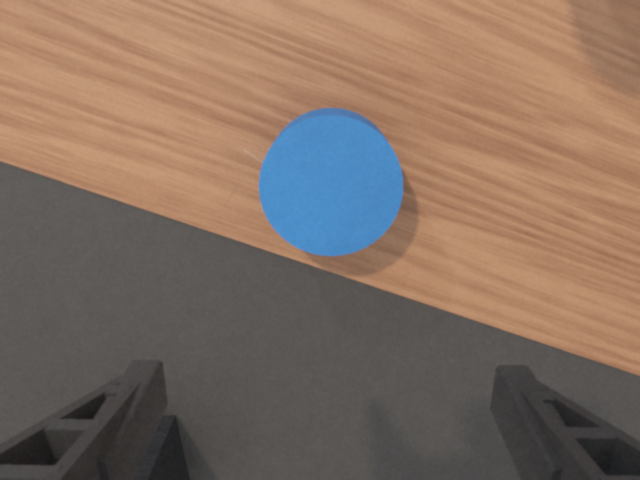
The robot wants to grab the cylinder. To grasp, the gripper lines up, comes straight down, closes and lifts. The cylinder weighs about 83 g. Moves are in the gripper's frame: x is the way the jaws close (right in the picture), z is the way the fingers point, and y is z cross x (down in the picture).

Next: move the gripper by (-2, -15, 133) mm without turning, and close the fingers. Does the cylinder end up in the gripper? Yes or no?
Yes
